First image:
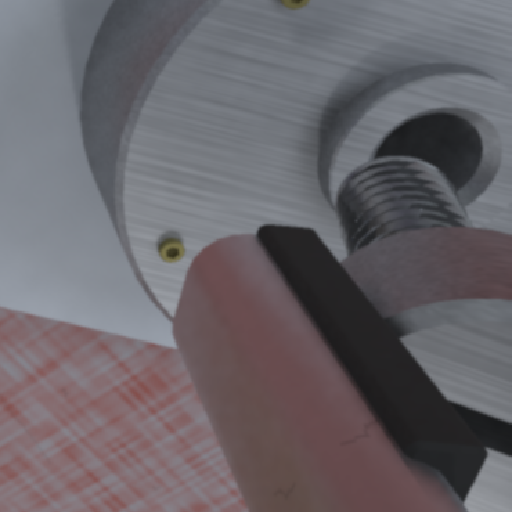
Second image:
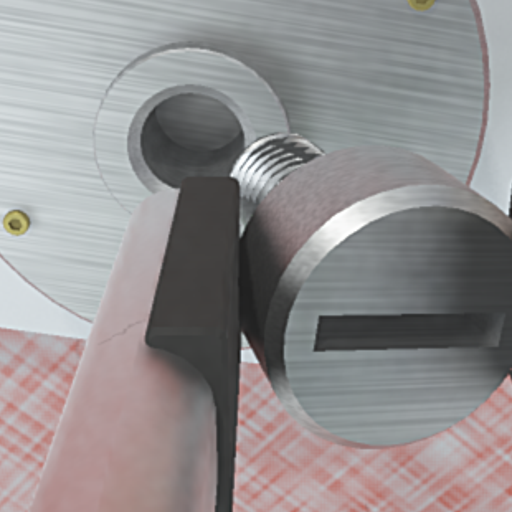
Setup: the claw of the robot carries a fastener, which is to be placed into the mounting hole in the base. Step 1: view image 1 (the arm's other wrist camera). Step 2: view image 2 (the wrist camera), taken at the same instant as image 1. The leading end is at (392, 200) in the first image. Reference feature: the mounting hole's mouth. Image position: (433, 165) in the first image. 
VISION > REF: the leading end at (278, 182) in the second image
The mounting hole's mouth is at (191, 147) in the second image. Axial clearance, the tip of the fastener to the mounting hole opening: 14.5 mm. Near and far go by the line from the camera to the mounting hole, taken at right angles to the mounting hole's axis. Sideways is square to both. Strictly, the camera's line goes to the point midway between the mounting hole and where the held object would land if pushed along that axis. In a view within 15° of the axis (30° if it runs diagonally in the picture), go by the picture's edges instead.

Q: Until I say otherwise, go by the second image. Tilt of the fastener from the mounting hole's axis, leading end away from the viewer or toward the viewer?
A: Away
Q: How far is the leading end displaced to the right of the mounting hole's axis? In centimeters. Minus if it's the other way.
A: 1.39
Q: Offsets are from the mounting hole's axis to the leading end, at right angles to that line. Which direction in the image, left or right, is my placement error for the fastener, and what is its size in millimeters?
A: Right, 13.9 mm
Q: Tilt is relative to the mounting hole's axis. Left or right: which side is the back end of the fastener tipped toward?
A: Right
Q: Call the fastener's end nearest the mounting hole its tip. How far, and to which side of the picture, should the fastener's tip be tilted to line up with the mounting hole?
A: 16° to the right
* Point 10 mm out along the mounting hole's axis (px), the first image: (468, 196)
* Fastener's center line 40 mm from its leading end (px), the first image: (462, 378)
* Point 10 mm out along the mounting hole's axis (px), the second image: (186, 169)
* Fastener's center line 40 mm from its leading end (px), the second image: (381, 298)
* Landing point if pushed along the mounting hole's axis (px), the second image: (277, 149)
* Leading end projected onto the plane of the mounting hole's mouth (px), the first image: (348, 155)
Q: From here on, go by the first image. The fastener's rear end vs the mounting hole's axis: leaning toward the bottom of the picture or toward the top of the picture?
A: Down
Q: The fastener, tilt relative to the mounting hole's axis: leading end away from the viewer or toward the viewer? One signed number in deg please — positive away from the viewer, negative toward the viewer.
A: 12
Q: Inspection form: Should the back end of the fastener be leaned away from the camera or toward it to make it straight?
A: The back end should be leaned 12° away from the camera.
